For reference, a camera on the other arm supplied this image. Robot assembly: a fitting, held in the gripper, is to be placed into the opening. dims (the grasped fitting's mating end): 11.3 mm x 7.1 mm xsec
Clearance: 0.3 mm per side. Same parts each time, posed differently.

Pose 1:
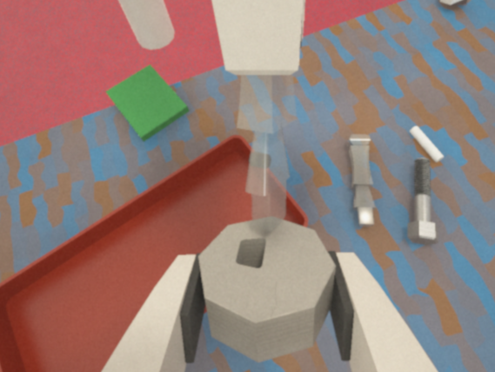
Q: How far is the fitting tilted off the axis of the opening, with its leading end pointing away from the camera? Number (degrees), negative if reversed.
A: -8
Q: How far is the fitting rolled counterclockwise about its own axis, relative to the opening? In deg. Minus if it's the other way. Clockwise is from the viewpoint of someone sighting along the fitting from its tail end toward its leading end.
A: -22
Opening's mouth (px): x=251, y=251
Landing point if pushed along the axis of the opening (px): x=268, y=229

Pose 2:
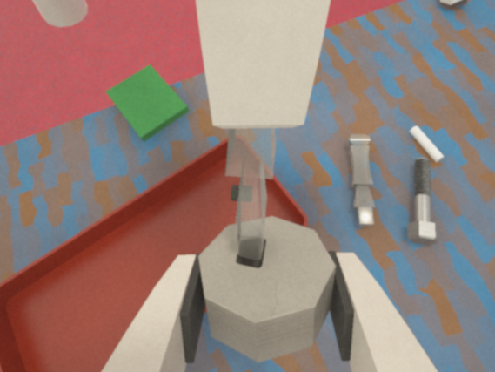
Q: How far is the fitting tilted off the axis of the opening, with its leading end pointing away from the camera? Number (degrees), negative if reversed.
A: 5
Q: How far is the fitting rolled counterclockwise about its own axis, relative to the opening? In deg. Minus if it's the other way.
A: 3
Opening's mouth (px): x=251, y=251
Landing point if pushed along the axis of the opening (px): x=251, y=246

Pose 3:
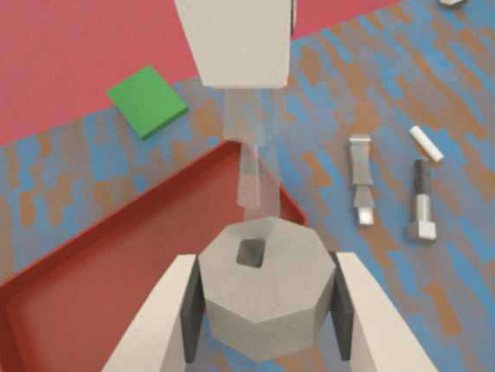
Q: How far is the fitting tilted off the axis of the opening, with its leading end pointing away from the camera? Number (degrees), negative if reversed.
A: 0
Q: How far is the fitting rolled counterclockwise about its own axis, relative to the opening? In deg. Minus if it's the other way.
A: -18
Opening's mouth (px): x=251, y=251
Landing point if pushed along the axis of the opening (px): x=263, y=242
